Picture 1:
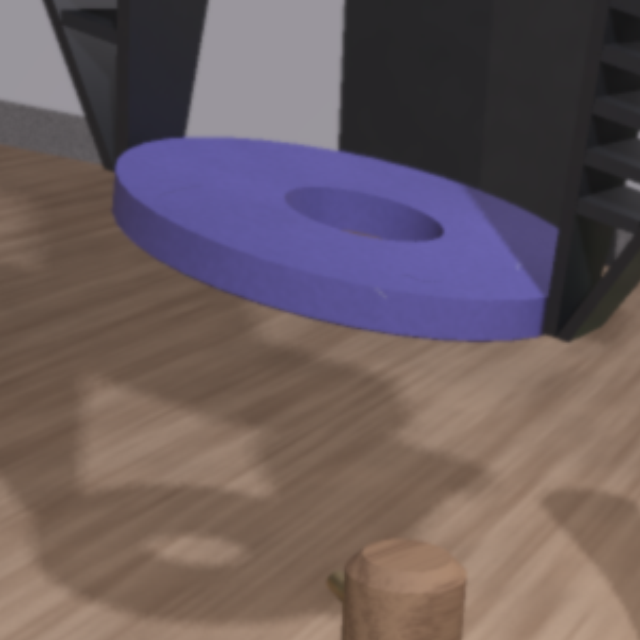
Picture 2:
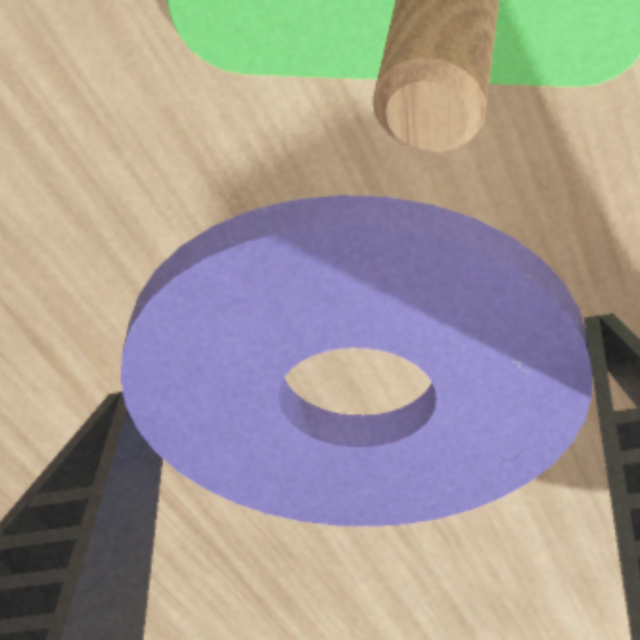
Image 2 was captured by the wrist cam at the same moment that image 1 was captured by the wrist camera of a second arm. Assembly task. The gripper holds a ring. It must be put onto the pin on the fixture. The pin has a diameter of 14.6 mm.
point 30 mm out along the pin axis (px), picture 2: (398, 283)

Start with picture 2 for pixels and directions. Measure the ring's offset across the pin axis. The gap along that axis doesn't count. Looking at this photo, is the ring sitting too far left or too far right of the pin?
It's sitting too far left.

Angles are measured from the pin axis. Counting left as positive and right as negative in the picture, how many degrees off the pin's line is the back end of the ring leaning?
-6.9°

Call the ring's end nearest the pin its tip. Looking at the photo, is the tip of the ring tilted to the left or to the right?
To the left.
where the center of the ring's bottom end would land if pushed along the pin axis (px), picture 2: (399, 156)
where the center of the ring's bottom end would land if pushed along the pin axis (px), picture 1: (344, 559)
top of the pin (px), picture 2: (427, 116)

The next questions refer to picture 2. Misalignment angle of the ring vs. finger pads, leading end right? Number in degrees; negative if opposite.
0.0

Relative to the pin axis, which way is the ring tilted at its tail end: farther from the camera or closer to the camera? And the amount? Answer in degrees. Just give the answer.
1.5° closer

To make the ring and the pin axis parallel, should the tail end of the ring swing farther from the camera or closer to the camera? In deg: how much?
1.5° farther
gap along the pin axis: 36.8 mm
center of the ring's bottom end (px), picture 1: (359, 254)
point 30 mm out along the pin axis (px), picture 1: (422, 315)

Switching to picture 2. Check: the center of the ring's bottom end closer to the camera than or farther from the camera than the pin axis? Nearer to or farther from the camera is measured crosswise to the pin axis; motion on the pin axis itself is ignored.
farther
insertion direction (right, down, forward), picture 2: [0.12, -0.75, 0.64]
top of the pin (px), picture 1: (407, 555)
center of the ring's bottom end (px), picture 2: (358, 367)
